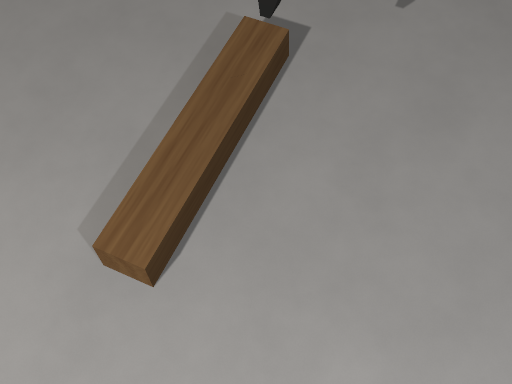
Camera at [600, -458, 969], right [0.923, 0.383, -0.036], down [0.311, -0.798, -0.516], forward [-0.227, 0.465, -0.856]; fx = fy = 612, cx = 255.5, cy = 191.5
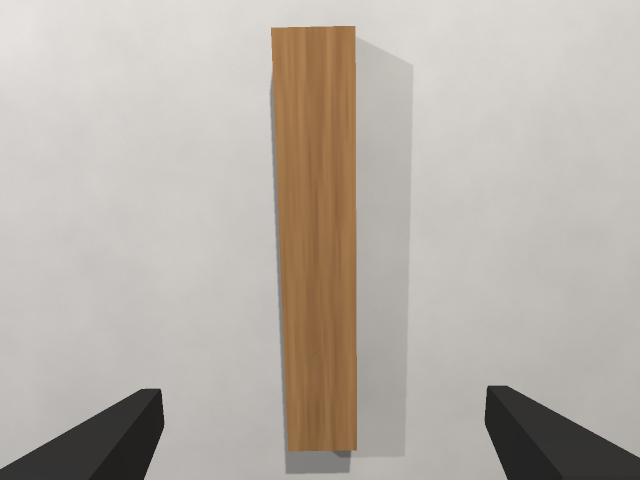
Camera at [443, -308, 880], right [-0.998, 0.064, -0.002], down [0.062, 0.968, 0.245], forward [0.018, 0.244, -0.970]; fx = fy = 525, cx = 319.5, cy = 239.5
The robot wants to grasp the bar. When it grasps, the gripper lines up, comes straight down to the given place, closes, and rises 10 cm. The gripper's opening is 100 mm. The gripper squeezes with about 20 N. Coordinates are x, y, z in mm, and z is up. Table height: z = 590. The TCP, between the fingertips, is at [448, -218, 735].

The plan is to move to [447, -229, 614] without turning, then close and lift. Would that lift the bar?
Yes.

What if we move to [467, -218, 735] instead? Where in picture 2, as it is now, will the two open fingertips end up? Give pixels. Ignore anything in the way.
[101, 410] and [423, 407]

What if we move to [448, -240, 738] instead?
[150, 347] and [491, 344]

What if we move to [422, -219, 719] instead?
[253, 375] and [549, 372]

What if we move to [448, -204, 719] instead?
[182, 416] and [470, 414]
